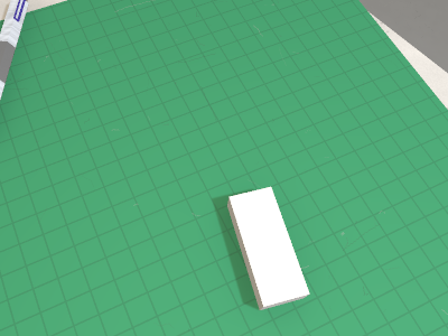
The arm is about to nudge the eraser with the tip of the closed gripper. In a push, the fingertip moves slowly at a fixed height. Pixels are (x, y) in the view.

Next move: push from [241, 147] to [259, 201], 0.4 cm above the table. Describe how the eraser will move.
It slides along with almost no turn.
